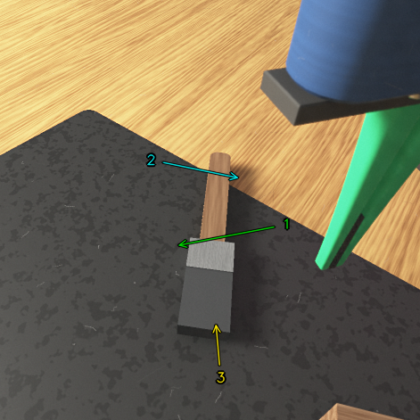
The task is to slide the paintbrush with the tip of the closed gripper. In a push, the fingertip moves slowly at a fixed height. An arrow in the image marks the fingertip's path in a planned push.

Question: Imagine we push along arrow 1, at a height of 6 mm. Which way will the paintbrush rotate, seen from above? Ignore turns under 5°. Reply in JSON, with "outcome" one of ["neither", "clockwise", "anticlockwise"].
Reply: {"outcome": "anticlockwise"}
